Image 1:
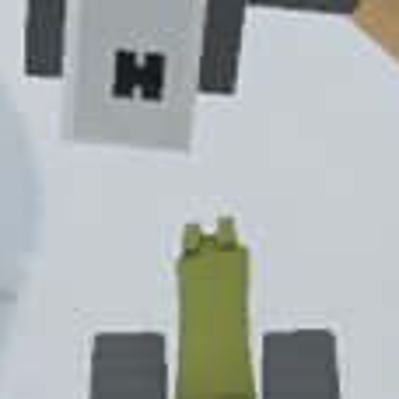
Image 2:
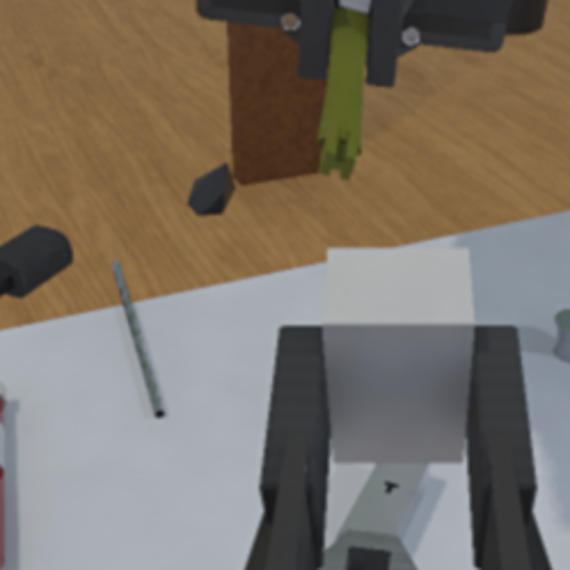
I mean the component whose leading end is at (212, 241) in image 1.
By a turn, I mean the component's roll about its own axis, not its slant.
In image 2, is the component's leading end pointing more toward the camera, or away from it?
toward
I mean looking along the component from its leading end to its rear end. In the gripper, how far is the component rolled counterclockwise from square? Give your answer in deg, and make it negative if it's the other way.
-10
